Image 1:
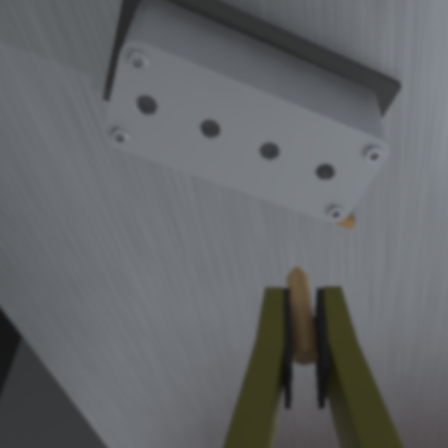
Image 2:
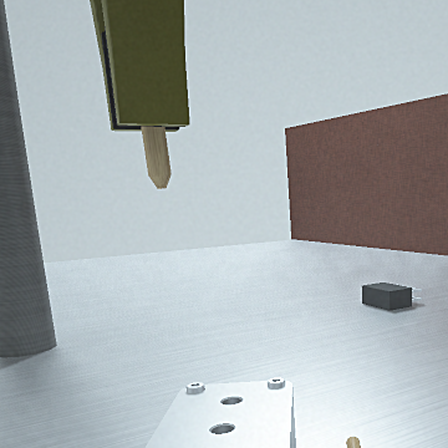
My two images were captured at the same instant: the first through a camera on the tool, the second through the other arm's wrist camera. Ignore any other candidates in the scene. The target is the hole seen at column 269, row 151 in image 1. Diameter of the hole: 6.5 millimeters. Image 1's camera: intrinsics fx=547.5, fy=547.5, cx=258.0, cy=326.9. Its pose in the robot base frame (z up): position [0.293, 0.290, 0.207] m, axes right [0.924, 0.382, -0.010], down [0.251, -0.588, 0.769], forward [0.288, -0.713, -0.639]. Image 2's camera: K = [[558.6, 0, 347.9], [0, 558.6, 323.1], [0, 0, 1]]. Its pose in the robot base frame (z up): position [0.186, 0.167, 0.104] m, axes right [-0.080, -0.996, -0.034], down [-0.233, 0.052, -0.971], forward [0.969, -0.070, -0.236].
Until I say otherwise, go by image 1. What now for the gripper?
Tilt the held peg's back end 2 degrees left, pivoting on its leading end. Move the held peg 7 mm left and 8 mm farther from the camera. Then push it straight in.
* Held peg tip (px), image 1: (296, 269)
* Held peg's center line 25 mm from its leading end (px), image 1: (304, 345)
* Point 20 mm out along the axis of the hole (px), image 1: (269, 186)
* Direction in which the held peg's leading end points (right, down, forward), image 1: [-0.03, -0.75, 0.66]
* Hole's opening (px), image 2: (222, 428)
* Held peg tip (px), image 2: (161, 188)
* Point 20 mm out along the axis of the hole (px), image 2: (216, 361)
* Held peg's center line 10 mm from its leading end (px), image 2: (156, 148)
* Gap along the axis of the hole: 66 mm
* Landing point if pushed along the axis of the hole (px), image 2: (188, 426)
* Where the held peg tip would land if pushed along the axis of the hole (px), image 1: (289, 130)

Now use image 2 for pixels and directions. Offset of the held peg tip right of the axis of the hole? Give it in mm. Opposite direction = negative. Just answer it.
-9
